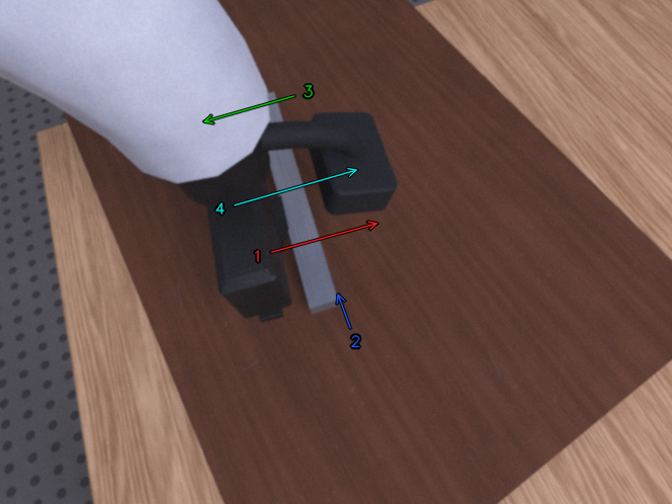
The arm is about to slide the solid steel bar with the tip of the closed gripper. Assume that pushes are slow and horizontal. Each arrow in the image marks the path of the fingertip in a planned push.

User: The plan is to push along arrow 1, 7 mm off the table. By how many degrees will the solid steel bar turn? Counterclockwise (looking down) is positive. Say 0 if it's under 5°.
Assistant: 37
